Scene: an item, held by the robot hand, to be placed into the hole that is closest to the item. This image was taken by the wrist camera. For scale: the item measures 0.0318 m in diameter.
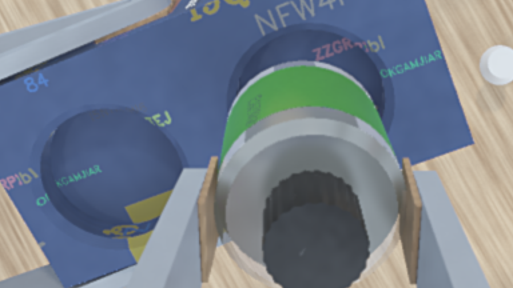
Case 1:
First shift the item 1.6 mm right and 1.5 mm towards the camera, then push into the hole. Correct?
No. Tilt the item's back end 3° left and 2° away from the camera, pivoting on its leading end. Then make that move, and slide it straight in.
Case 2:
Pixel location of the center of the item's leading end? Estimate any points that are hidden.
x=302, y=131
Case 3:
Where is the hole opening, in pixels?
x=310, y=105
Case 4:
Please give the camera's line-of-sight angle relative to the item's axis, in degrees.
20°
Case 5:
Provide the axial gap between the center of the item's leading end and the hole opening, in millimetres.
12.4 mm
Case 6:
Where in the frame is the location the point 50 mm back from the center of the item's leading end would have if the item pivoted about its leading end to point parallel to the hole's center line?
x=298, y=258
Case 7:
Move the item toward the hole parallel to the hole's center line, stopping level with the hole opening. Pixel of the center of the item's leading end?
x=303, y=111
